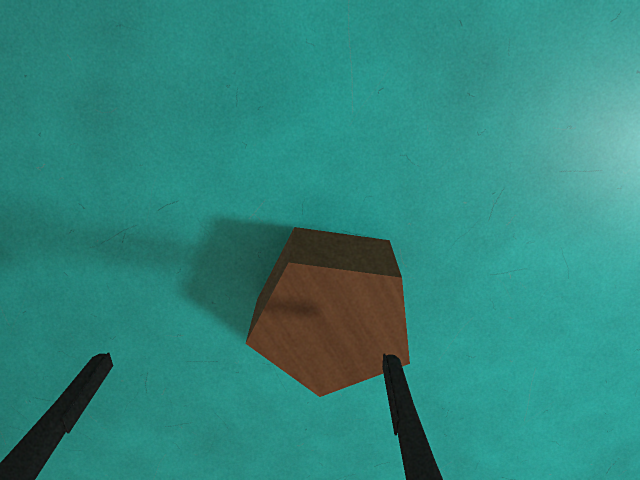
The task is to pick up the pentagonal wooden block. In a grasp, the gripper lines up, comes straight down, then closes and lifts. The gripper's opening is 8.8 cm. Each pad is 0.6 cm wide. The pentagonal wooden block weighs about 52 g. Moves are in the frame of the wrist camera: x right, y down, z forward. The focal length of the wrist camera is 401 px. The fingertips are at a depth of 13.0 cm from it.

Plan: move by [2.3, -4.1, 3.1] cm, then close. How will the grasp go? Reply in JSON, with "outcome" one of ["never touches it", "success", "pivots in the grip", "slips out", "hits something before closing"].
{"outcome": "slips out"}

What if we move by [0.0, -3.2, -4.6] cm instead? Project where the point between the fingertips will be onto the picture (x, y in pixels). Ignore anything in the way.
[206, 273]

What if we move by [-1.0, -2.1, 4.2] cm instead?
[240, 280]
